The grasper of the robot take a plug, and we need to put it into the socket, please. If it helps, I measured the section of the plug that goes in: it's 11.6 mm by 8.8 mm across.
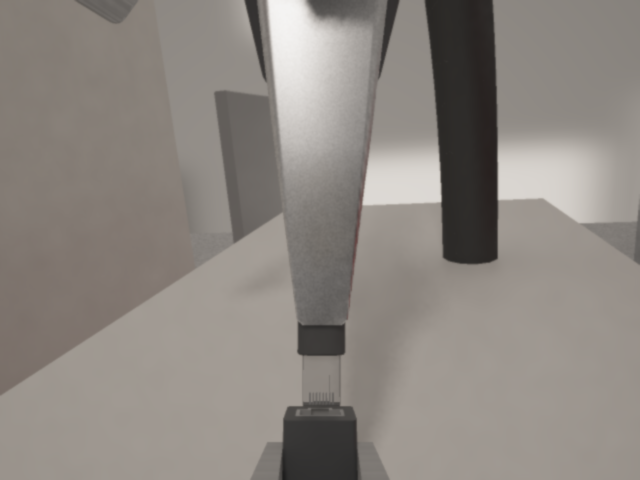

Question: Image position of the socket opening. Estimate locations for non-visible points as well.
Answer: (319, 412)
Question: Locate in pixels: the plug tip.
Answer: (321, 404)
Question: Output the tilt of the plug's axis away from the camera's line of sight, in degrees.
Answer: 79.5
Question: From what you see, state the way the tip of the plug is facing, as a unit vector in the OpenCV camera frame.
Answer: [0.00, 0.99, -0.16]
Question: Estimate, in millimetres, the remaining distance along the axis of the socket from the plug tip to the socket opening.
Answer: 2 mm
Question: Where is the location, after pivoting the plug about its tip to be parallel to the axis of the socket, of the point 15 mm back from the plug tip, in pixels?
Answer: (321, 354)
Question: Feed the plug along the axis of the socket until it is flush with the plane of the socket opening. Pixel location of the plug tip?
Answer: (321, 409)
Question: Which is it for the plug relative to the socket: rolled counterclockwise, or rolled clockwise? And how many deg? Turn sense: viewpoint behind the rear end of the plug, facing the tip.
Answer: 0.0°
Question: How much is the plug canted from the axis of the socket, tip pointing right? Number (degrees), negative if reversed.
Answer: 0.0
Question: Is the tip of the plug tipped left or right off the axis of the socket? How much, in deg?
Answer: 0.0°
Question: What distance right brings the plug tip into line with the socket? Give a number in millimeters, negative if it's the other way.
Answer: 0
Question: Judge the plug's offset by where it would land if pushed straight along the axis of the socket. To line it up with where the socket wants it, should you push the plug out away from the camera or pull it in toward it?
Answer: Pull in
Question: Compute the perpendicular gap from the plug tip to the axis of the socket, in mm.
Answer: 4
